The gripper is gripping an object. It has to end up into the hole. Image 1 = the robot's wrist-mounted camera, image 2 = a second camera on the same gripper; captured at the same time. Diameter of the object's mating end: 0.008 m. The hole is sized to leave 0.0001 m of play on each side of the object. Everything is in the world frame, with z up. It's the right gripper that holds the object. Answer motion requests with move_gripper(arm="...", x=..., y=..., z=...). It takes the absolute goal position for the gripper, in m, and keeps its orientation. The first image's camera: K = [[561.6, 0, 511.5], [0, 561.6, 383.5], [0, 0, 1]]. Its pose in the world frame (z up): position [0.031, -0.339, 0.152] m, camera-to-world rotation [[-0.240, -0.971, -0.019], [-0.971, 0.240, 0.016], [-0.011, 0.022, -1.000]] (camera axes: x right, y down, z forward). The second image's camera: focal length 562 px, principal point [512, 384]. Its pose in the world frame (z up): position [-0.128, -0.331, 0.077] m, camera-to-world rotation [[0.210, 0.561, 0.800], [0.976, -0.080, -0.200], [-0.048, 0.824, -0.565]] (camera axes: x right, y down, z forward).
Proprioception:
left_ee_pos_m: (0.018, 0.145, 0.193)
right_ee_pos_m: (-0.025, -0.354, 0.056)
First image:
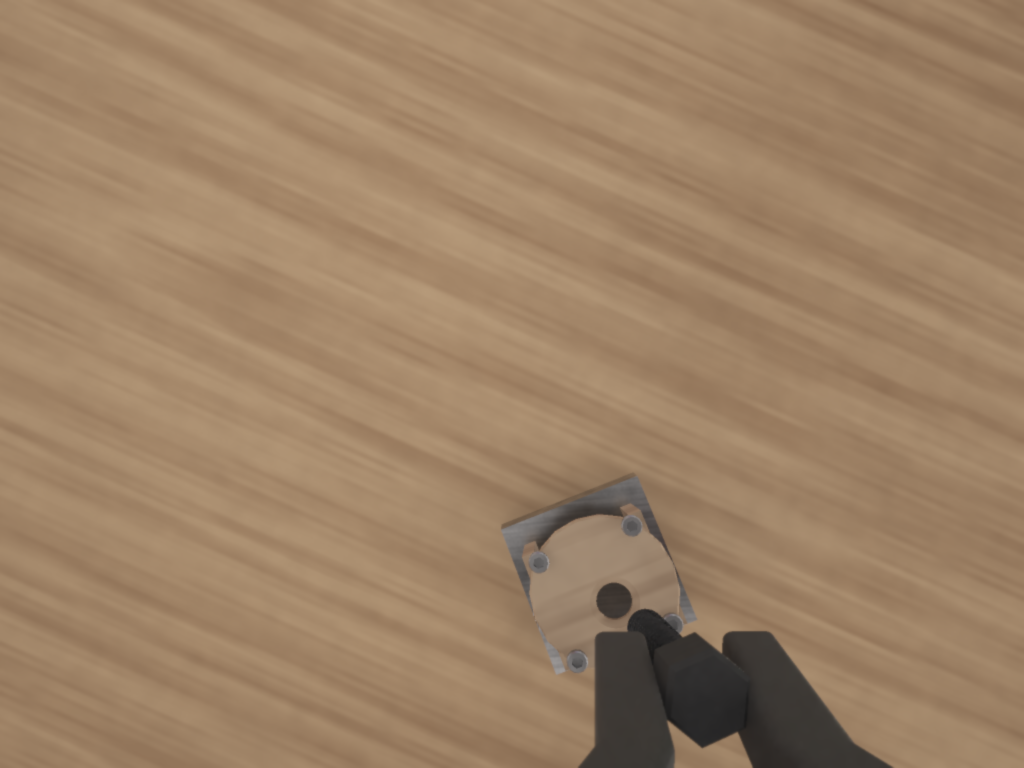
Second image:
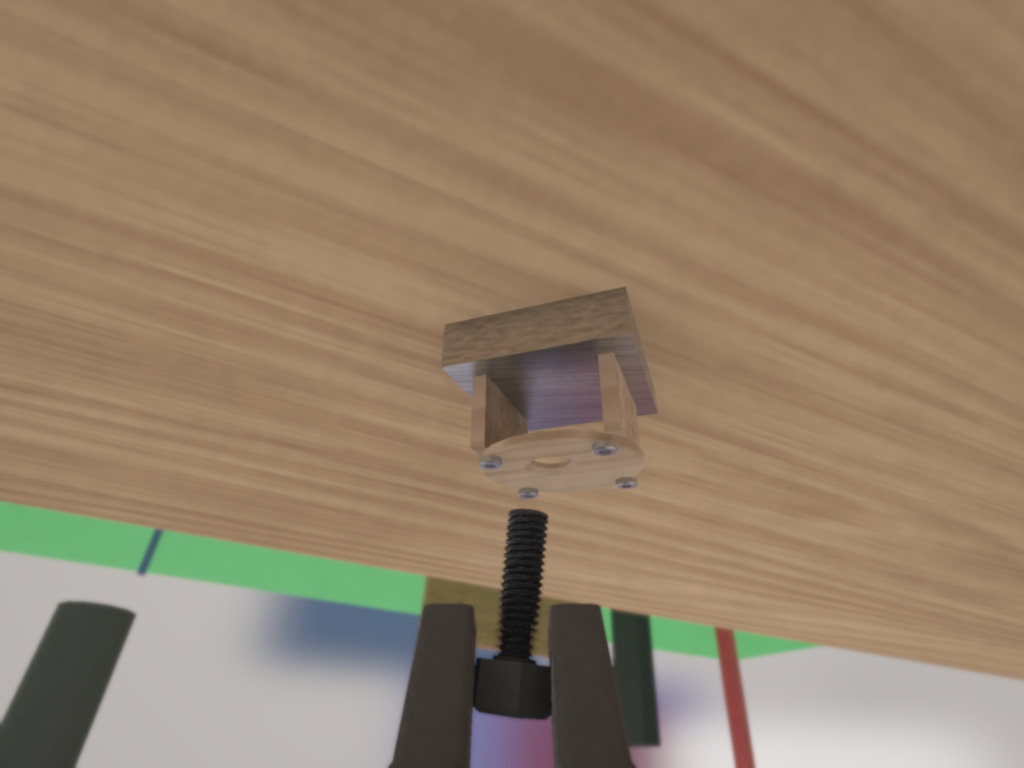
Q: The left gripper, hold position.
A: move_gripper(arm="left", x=0.018, y=0.145, z=0.193)

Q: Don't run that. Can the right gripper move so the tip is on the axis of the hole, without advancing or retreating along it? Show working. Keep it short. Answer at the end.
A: Now at (-0.025, -0.354, 0.056)
Move by (0.003, 0.004, -0.001)
x: -0.025 + 0.003 = -0.022
y: -0.354 + 0.004 = -0.350
z: 0.056 - 0.001 = 0.055
Answer: move_gripper(arm="right", x=-0.022, y=-0.350, z=0.055)
